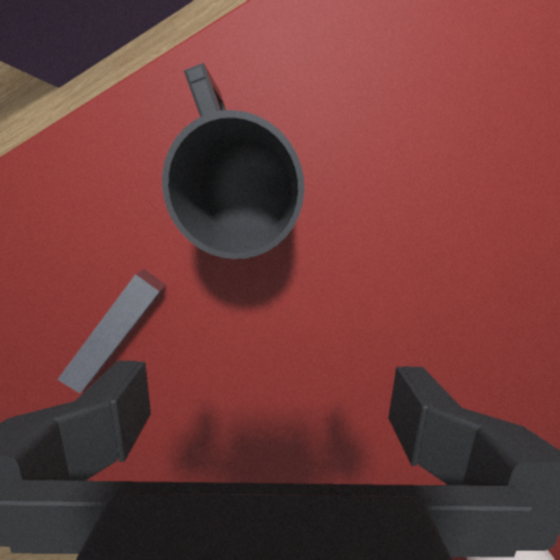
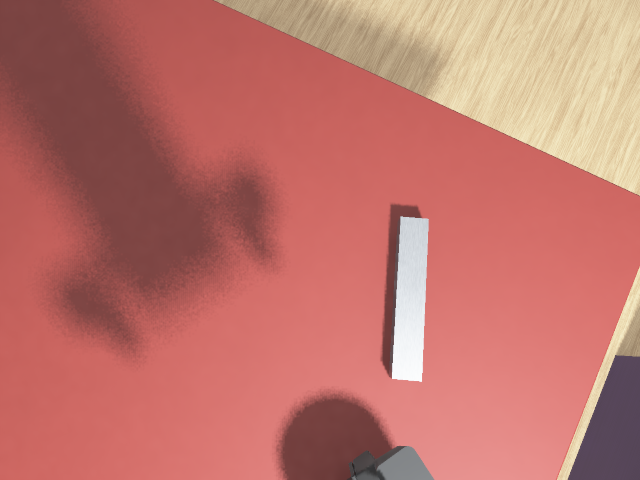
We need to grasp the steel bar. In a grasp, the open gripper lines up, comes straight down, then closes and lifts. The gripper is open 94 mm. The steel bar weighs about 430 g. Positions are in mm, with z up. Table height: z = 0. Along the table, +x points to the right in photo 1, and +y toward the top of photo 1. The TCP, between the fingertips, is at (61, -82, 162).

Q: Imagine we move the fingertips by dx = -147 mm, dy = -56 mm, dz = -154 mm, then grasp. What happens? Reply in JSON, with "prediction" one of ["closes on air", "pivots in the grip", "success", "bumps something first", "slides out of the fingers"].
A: {"prediction": "success"}

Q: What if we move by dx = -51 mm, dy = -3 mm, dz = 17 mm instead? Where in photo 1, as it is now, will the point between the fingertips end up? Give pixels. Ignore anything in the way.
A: (118, 431)

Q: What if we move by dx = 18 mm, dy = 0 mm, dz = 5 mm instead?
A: (319, 398)

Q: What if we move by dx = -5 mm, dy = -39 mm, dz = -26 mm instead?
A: (263, 423)

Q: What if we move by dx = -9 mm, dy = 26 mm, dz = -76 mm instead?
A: (258, 272)

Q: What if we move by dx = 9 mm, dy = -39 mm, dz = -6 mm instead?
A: (293, 457)

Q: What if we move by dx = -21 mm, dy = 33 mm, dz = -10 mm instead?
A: (216, 301)

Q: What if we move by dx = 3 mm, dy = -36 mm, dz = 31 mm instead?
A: (278, 545)

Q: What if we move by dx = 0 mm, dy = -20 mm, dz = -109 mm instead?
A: (273, 321)
